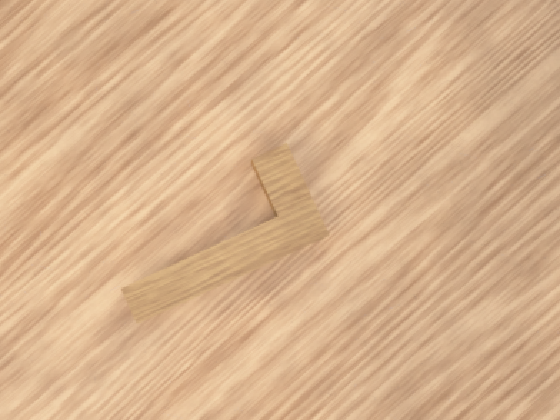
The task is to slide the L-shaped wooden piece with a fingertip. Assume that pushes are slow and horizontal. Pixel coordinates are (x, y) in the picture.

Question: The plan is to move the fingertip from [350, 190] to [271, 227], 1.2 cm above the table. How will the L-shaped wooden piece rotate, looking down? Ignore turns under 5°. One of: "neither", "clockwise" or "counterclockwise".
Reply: neither
